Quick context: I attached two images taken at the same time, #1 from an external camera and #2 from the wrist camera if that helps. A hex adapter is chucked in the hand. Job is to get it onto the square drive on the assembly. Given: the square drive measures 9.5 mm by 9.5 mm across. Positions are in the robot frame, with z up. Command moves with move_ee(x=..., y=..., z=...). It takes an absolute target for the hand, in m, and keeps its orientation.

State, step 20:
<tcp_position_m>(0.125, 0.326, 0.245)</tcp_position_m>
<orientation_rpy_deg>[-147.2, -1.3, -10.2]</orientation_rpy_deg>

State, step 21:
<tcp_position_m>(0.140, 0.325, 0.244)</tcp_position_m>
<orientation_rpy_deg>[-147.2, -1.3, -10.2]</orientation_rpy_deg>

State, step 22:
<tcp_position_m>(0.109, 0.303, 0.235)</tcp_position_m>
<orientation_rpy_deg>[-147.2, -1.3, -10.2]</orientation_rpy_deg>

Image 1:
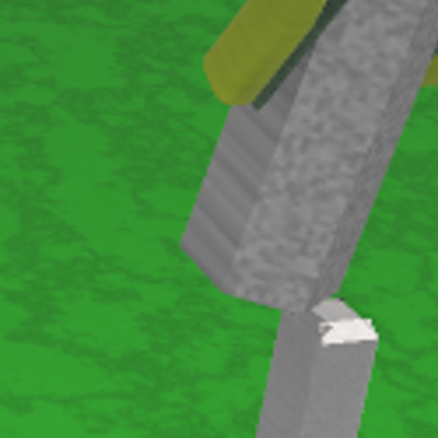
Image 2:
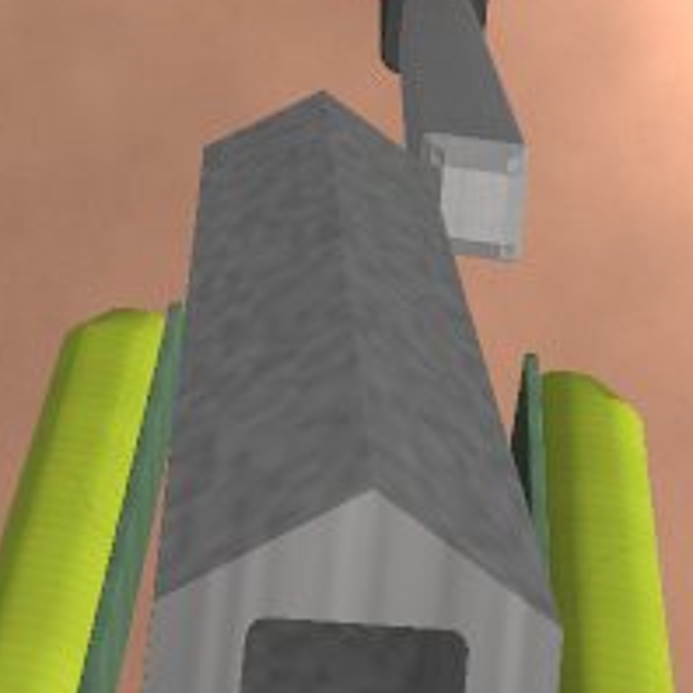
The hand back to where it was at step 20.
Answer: move_ee(x=0.125, y=0.326, z=0.245)
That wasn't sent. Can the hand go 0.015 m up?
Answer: move_ee(x=0.109, y=0.303, z=0.250)
